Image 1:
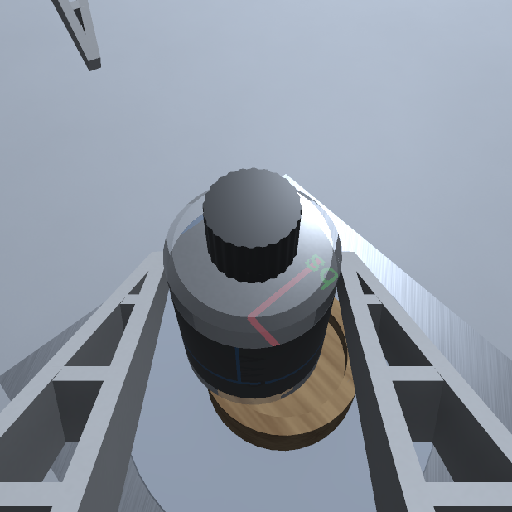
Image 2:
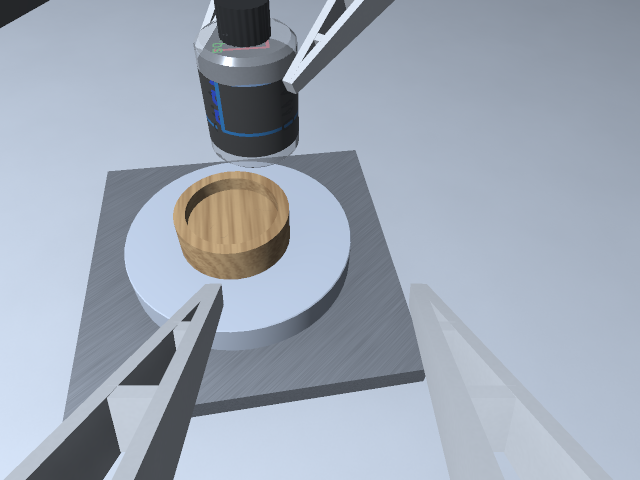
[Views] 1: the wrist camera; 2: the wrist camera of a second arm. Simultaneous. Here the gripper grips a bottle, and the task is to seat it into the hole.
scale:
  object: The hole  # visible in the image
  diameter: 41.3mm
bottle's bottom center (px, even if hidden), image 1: (253, 337)
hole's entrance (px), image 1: (282, 349)
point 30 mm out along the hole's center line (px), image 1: (285, 307)
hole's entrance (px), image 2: (231, 209)
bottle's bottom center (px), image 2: (255, 142)
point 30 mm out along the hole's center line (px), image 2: (223, 157)
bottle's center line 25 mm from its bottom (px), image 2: (250, 87)
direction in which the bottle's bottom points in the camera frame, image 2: [-0.03, 0.67, 0.74]
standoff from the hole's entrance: 34.2 mm
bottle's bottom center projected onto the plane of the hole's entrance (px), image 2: (261, 202)
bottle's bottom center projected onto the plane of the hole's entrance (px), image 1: (255, 383)
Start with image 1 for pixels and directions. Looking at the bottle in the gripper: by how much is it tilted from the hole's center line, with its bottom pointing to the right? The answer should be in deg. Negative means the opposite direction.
-1
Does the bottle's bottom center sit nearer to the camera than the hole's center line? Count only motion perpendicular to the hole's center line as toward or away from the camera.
yes
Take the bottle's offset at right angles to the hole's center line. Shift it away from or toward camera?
Away
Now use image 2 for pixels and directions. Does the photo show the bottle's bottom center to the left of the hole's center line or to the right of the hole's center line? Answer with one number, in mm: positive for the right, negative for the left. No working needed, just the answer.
13.6
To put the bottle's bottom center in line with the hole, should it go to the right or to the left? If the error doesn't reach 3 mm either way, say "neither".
left
